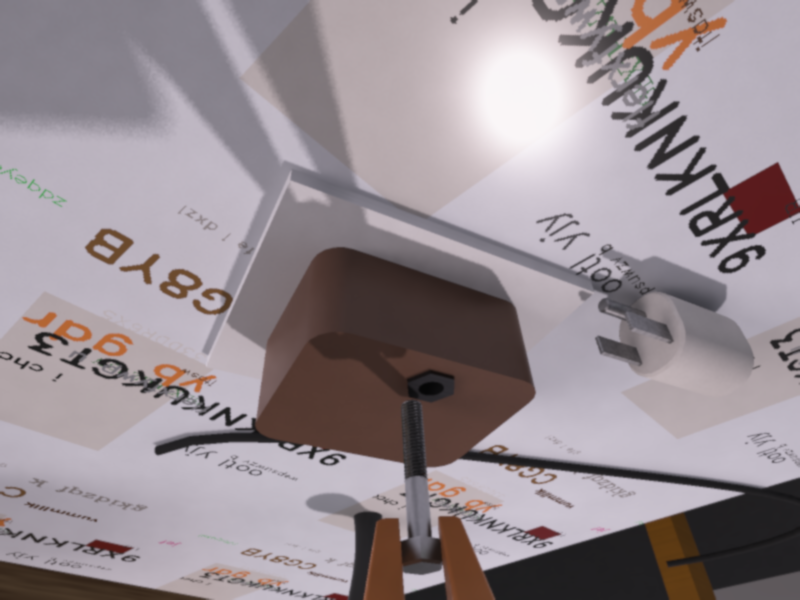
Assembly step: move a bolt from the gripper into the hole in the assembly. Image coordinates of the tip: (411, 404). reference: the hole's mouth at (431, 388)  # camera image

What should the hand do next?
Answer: Move the bolt 5.8 mm right and 4.3 mm towards the camera. Then push it straight in.
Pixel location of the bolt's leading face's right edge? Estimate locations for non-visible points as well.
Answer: (421, 404)
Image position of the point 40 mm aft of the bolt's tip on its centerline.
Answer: (421, 555)
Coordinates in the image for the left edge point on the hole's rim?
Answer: (418, 389)
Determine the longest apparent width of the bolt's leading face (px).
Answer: 21 px
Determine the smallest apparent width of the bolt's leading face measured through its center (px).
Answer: 11 px
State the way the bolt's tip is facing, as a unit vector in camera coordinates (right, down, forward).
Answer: [-0.05, -0.74, 0.67]
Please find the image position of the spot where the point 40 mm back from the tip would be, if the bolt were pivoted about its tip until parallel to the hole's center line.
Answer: (421, 556)
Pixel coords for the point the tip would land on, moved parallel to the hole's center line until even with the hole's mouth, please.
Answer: (410, 398)
